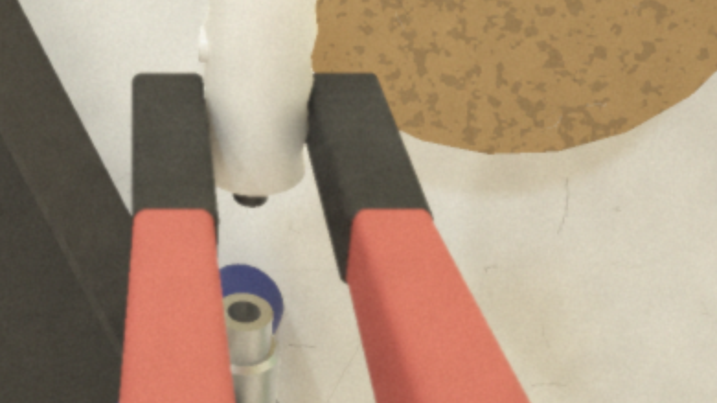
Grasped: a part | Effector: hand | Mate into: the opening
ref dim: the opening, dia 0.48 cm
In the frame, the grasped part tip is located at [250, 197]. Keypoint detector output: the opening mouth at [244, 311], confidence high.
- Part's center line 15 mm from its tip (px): [256, 94]
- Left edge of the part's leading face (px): [232, 196]
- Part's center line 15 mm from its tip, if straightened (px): [256, 94]
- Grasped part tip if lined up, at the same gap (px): [252, 174]
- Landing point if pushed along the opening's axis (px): [242, 337]
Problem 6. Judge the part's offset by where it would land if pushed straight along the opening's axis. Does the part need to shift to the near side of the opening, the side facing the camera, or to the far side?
far
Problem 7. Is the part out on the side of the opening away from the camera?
No
